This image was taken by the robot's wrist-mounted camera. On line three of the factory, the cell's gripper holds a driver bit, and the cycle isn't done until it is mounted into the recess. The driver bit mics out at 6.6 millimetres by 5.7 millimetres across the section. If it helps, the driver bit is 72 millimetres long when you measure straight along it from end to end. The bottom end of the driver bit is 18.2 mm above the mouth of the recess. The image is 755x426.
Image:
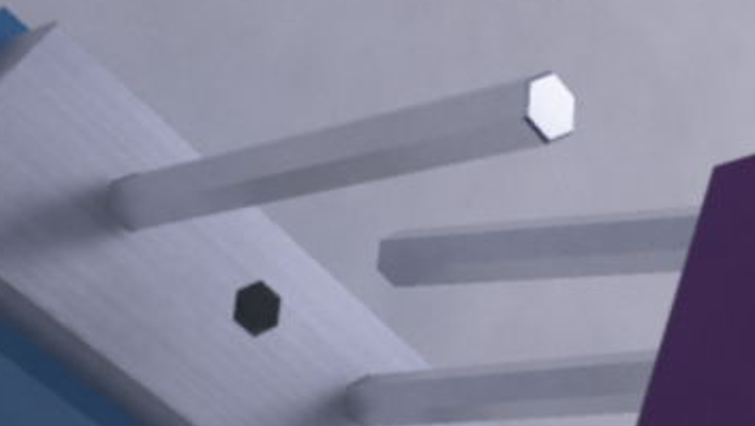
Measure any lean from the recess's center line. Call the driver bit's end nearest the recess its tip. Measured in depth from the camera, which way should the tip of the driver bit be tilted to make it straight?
Away from the camera

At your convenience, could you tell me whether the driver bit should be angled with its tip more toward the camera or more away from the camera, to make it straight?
Away

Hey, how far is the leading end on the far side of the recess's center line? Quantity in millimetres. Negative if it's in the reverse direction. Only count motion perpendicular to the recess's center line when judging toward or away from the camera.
5.8

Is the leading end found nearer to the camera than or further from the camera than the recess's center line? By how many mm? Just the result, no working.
further, 5.8 mm

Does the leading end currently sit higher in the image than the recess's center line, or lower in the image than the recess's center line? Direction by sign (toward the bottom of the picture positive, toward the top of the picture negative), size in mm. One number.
-3.3

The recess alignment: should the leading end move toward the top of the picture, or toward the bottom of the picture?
down

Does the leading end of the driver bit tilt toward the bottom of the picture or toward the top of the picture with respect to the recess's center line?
up

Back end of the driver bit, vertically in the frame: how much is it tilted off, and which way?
4°, down
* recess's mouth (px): [257, 308]
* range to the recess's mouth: 17.3 cm
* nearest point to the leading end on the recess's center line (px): [356, 294]
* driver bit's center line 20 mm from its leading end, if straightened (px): [519, 239]
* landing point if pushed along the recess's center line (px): [296, 274]
